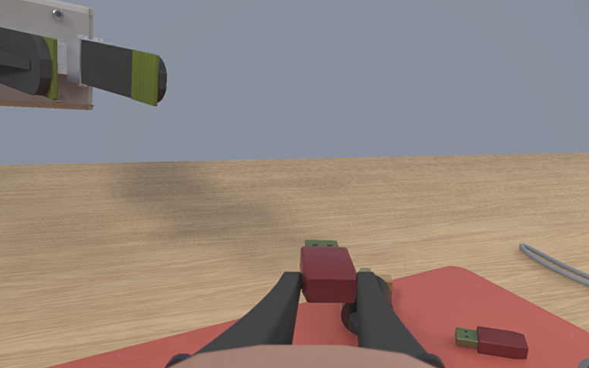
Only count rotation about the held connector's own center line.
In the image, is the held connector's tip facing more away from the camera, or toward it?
away
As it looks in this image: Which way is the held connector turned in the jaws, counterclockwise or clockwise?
clockwise
